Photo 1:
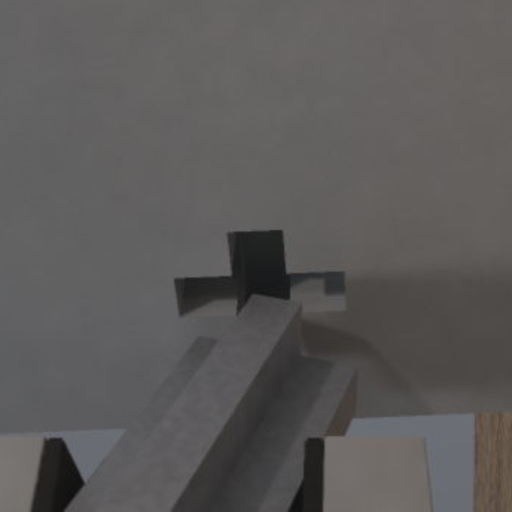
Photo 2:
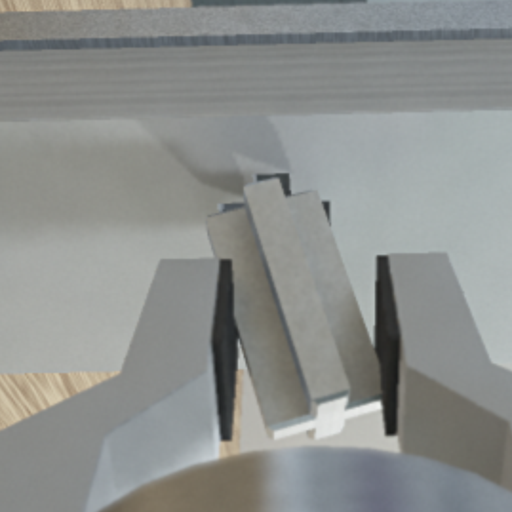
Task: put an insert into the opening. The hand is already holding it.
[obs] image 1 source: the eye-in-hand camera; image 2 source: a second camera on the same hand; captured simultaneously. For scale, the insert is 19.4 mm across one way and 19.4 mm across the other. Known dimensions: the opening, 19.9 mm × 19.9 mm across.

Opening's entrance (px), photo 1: (260, 294)
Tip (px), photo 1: (278, 369)
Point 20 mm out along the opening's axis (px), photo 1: (252, 439)
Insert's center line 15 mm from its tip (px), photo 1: (230, 449)
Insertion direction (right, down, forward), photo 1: [-0.03, -0.49, 0.87]
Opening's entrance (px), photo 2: (274, 215)
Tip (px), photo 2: (260, 208)
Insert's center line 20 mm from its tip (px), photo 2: (294, 312)
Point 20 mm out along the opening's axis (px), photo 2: (271, 300)
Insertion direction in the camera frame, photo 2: [-0.01, -0.76, 0.65]
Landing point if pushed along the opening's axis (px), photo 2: (261, 187)
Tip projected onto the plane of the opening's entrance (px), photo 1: (279, 334)
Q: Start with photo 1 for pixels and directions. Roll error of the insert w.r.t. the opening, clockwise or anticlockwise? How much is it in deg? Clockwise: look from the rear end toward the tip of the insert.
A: Clockwise, 2 degrees
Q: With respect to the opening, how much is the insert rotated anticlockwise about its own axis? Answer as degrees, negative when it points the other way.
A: -2
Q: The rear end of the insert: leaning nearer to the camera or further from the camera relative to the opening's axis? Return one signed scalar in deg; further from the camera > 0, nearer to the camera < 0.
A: -15
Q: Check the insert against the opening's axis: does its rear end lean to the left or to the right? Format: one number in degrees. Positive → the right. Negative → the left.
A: -18
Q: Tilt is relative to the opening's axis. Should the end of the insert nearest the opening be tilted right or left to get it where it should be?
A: left
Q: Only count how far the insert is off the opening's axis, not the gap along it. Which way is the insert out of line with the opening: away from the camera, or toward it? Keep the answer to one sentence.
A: It is out of line away from the camera.
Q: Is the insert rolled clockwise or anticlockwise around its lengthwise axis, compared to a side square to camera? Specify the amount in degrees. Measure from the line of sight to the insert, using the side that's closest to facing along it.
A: Anticlockwise, 26 degrees
